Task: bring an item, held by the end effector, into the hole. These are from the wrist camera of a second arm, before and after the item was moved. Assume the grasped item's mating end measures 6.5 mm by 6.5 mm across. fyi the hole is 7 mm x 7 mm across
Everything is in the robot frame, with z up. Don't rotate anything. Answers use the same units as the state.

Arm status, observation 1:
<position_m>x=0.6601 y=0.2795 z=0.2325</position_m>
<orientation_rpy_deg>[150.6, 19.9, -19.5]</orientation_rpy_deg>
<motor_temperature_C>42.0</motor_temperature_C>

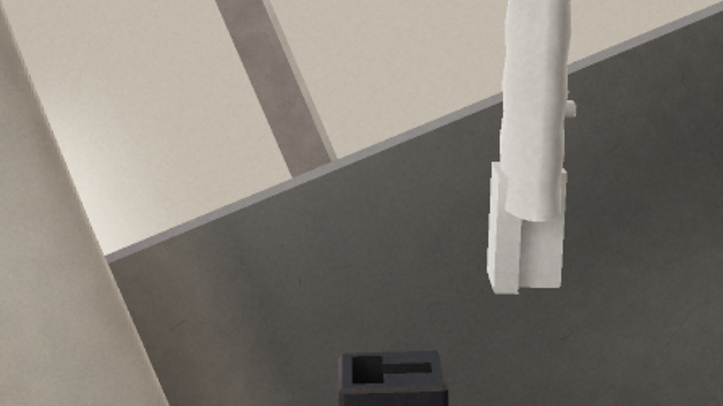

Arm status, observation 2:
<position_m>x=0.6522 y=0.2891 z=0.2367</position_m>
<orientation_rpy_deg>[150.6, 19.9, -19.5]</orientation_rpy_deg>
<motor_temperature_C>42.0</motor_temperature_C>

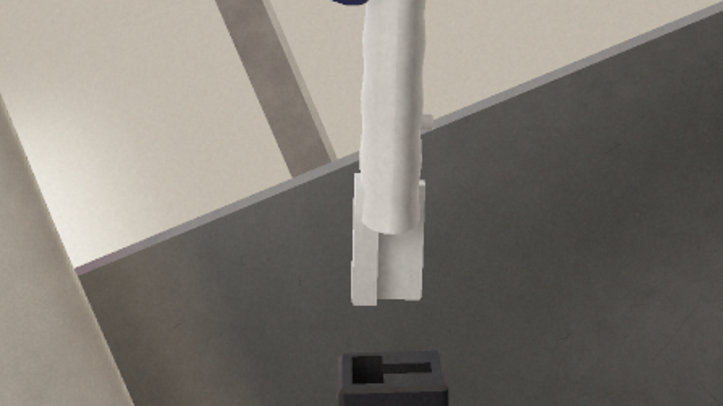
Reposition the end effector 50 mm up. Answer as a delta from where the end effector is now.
x=0.0000 y=0.0000 z=0.0500
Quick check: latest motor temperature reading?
42.0 C
